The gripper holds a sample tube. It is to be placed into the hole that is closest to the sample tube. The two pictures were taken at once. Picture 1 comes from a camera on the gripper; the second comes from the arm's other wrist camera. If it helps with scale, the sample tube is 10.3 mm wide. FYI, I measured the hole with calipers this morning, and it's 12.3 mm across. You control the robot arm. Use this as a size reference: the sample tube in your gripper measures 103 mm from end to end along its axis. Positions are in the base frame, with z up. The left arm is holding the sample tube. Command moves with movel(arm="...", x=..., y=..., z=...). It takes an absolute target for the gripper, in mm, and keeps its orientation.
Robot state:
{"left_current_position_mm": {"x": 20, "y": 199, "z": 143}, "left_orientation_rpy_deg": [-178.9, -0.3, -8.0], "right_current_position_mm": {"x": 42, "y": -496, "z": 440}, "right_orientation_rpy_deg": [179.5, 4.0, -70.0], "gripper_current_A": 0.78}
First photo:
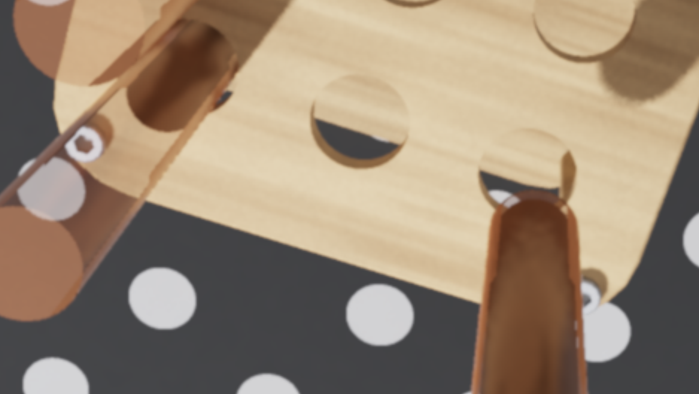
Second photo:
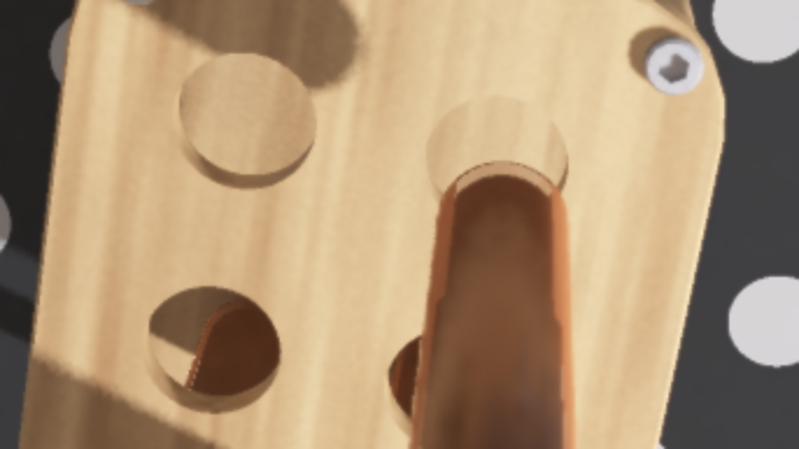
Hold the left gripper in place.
movel(arm="left", x=20, y=199, z=143)
